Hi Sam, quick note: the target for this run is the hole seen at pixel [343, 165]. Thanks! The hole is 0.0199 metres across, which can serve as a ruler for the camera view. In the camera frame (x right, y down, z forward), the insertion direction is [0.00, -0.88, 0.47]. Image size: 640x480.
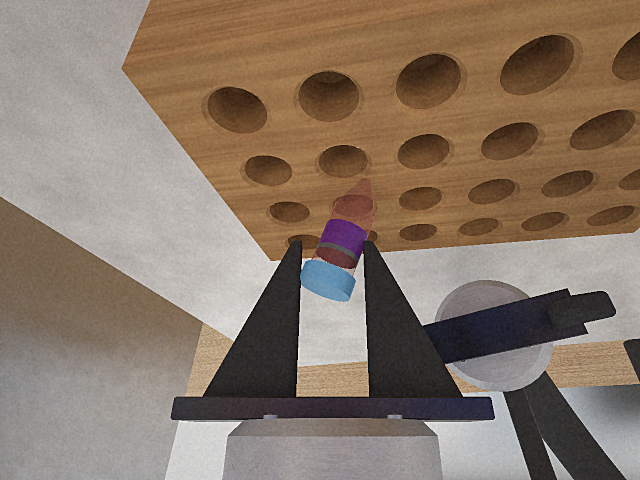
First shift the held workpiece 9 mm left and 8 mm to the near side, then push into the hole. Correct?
No. Tilt the held workpiece's tail end 20.8° right and 2.6° to the near side, pivoting on its tip. Then make that move, and guide it straight in.
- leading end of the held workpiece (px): (366, 181)
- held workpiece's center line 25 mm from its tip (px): (346, 232)
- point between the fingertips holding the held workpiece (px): (332, 243)
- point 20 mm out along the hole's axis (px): (344, 206)
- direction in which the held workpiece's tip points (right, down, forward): [0.35, -0.86, 0.37]
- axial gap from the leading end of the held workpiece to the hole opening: 3 mm
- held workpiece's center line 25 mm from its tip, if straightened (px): (369, 233)
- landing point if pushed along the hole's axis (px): (366, 176)
